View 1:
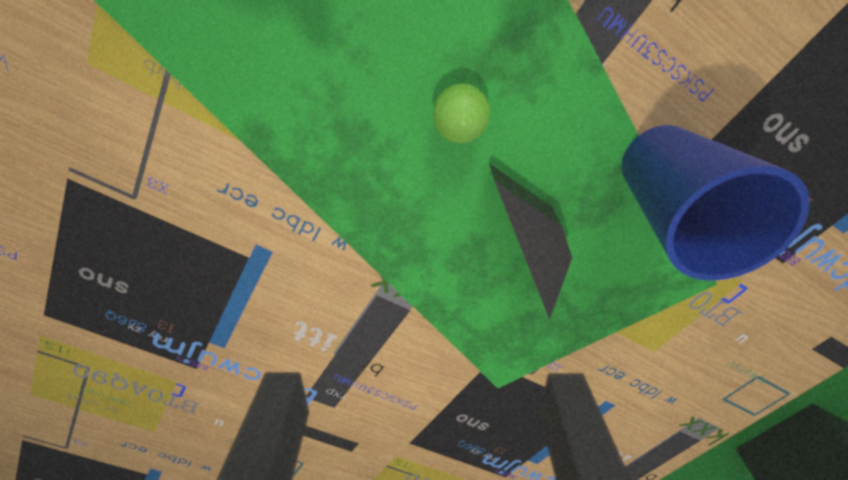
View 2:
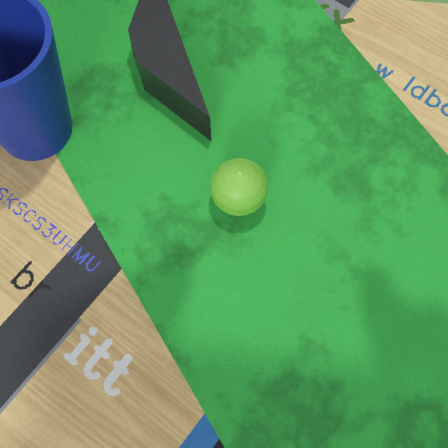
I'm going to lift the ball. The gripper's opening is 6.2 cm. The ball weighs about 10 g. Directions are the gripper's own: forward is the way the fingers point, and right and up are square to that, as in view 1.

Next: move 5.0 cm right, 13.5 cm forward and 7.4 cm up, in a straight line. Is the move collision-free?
Yes.

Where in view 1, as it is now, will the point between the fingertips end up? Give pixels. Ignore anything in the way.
(541, 16)

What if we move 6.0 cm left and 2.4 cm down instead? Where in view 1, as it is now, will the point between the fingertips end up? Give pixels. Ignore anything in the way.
(215, 446)

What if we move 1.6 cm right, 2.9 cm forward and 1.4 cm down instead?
(471, 347)
